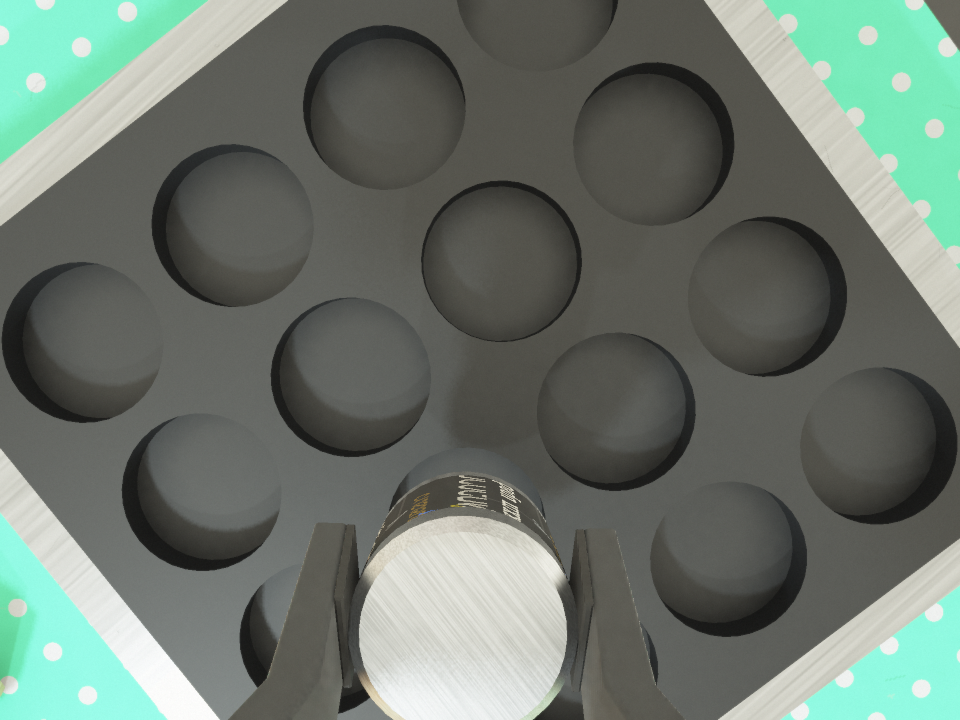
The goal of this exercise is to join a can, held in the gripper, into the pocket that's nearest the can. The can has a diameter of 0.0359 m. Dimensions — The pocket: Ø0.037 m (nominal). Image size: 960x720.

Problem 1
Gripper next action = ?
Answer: It's lined up and straight, so slide it straight in.
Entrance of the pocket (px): (466,526)
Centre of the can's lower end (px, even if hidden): (465,557)
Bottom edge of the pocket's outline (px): (466,604)
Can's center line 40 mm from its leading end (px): (463,630)
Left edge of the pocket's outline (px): (387,526)
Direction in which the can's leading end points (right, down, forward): [-0.01, -0.05, 1.00]
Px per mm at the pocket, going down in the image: 4.2
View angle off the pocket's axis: 14°
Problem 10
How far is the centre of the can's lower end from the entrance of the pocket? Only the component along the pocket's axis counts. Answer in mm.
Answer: Can't tell exactly when looking along the axis: about 11 to 32 mm. A side view would help.
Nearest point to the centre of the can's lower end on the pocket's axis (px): (466,559)
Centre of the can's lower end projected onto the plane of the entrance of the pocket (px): (465,524)
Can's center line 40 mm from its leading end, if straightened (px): (463,630)
